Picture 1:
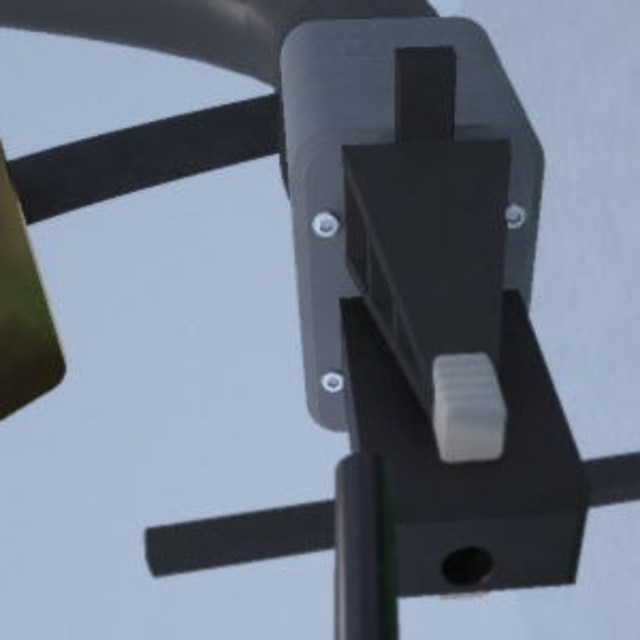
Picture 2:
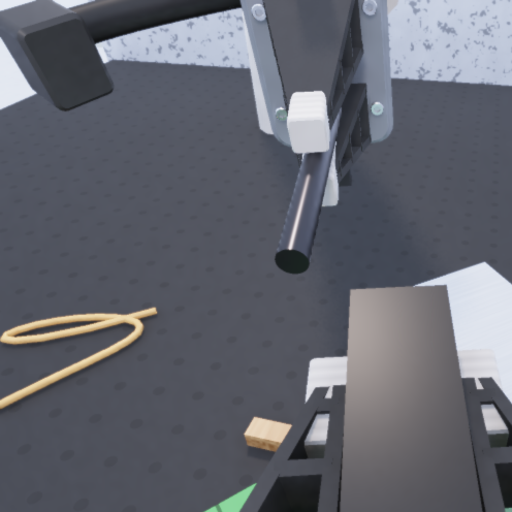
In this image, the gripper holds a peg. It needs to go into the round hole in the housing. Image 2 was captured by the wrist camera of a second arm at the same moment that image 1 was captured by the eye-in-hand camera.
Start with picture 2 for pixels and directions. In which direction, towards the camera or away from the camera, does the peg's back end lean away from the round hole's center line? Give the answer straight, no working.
towards
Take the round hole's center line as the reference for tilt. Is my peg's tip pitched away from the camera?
Yes.
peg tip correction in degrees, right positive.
3.4
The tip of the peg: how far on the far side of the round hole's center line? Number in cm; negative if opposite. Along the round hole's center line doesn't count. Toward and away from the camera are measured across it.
-1.23
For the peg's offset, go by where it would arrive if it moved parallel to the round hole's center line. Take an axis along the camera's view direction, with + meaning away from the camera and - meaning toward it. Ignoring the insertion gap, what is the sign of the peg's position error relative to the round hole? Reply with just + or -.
-
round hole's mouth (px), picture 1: (467, 567)
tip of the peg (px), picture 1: (363, 473)
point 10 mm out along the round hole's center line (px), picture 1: (478, 615)
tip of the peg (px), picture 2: (292, 261)
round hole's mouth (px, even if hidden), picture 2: (409, 327)
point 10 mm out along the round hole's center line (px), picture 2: (407, 297)
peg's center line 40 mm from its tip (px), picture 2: (317, 158)
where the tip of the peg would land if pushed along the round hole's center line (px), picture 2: (288, 281)
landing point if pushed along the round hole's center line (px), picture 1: (359, 442)
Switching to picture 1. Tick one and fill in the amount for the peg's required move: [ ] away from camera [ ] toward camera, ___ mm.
Away from camera, 26.7 mm
